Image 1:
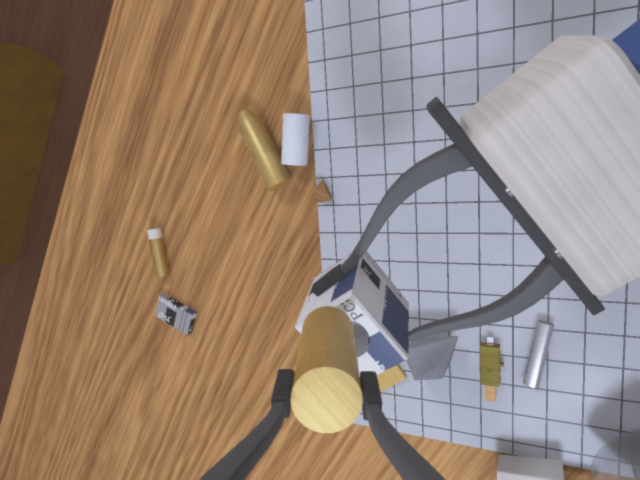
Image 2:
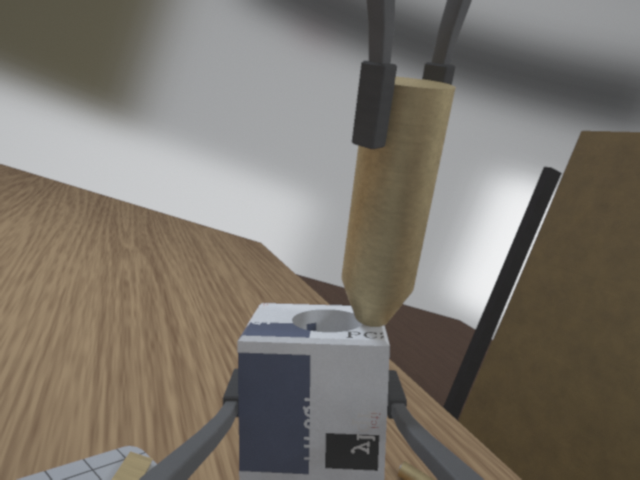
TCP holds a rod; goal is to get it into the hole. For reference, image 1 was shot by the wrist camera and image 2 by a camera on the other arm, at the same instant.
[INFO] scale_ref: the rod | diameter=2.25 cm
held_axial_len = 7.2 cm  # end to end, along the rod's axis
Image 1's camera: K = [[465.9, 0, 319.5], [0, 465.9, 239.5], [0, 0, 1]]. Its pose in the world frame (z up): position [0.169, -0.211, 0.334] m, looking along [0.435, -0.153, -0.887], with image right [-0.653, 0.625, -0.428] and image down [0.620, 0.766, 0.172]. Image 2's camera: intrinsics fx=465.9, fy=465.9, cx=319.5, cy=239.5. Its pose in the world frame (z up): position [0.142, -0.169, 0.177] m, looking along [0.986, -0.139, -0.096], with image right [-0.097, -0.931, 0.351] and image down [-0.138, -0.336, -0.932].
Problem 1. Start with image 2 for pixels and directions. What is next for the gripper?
Swing the rod's rear end 6 degrees to the left and 16 degrees away from the viewer, pivoting on its leading end. Shift the rod 14.1 mm to the left. Then slide it straight in.
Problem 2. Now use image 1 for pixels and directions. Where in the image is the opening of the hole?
(345, 339)
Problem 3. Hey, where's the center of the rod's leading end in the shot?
(328, 319)
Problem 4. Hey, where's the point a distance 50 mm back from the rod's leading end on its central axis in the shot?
(327, 368)
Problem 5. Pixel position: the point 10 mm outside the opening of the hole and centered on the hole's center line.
(343, 352)
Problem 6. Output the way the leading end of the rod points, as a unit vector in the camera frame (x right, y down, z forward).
[0.02, -0.18, 0.98]
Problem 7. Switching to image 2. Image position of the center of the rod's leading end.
(371, 317)
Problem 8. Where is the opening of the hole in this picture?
(327, 320)
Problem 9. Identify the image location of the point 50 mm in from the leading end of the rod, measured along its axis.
(396, 165)
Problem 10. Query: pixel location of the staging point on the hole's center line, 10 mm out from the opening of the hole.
(328, 290)
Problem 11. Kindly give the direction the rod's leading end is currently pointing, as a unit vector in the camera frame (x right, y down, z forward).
[-0.09, 0.90, 0.42]
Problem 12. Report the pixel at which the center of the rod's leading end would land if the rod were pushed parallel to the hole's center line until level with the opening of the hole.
(371, 322)
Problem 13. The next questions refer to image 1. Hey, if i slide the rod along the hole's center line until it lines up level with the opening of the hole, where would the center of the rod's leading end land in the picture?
(328, 317)
